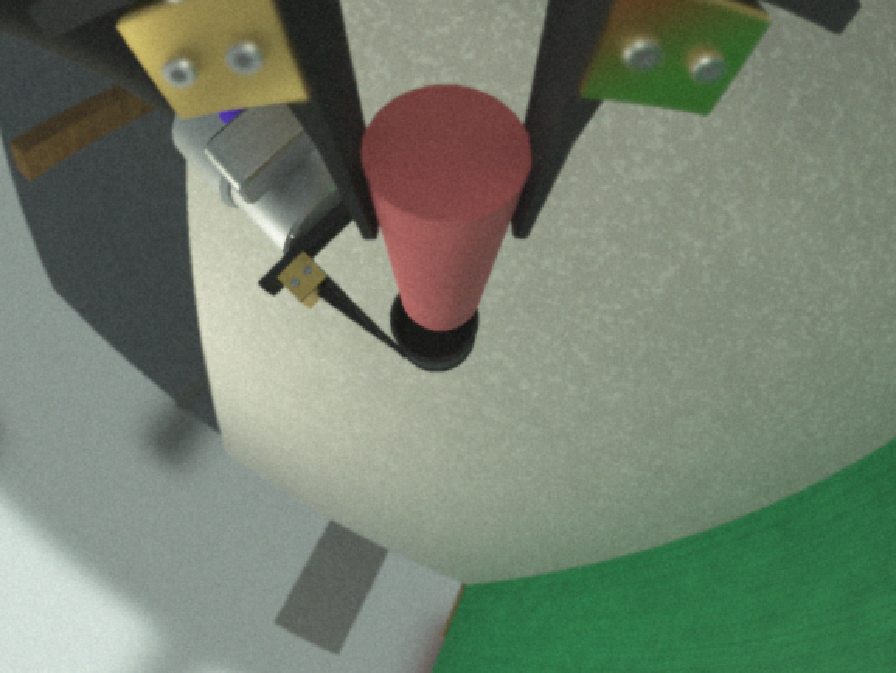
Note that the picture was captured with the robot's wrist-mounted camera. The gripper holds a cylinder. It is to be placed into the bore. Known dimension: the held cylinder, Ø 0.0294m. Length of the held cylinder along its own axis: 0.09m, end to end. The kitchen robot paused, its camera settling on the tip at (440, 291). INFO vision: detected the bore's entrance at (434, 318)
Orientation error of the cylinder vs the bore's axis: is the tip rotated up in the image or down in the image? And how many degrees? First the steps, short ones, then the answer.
Tip at (440, 291)
50 mm back along its center line: (442, 236)
If it were straight, that would be at (438, 243)
The difference has a component of 7.7 px up in the image
At about 3.68 px/mm, that's 7.7 / 3.68 = 2.1 mm
Its rear end leans asin(2.1 / 50) = 2° that way, so its tip points down in the image
Final answer: 2 degrees down

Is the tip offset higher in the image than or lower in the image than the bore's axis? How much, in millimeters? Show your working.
Tip at (440, 291), bore at (434, 318)
Gap along the axis ≈ 26.5 mm
Pushed straight in, it lands at (441, 305)
Its miss has a component of 12.3 px up in the image
Scale that way ≈ 2.31 px/mm
Offset = 12.3 / 2.31 = 5.3 mm
Final answer: 5.3 mm higher

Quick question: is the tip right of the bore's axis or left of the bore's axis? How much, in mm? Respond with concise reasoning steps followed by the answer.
Tip at (440, 291), bore at (434, 318)
Gap along the axis ≈ 26.5 mm
Pushed straight in, it lands at (441, 305)
Its miss has a component of 7.3 px right
Scale that way ≈ 2.35 px/mm
Offset = 7.3 / 2.35 = 3.1 mm
Final answer: 3.1 mm right

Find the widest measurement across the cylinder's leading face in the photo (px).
80

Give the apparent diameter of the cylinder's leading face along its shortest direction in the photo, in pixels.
76

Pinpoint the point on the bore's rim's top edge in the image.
(434, 279)

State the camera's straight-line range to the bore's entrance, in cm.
18.2 cm

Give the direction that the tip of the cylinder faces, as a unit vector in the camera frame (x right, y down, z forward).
[-0.03, 0.24, 0.97]

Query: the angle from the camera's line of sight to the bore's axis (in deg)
10

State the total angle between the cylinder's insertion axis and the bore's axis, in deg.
3
